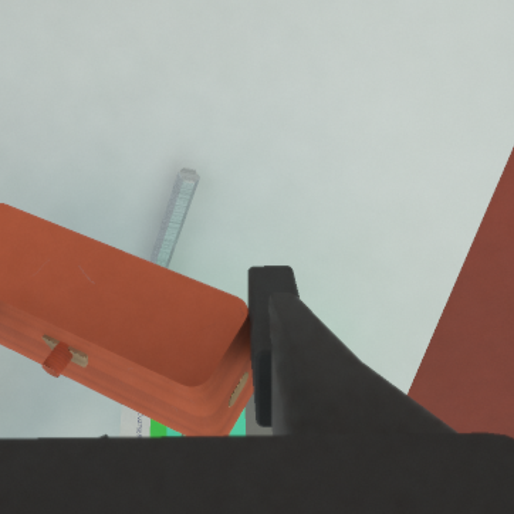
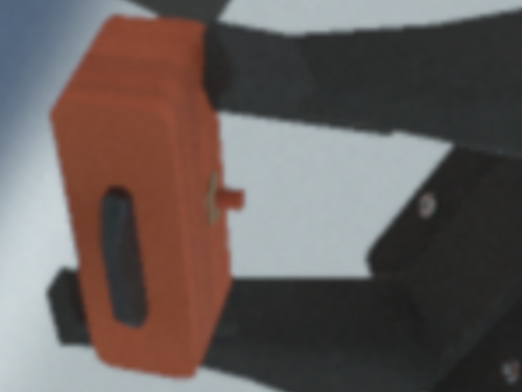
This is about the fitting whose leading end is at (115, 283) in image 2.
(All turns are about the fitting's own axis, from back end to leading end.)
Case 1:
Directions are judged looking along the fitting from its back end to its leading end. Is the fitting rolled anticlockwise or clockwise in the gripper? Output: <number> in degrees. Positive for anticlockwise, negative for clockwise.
-30
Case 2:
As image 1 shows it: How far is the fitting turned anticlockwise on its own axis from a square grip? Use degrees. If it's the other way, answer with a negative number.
-30
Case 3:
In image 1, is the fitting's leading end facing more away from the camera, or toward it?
Away
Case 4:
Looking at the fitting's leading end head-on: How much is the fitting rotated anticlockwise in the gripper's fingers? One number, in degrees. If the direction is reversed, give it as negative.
30
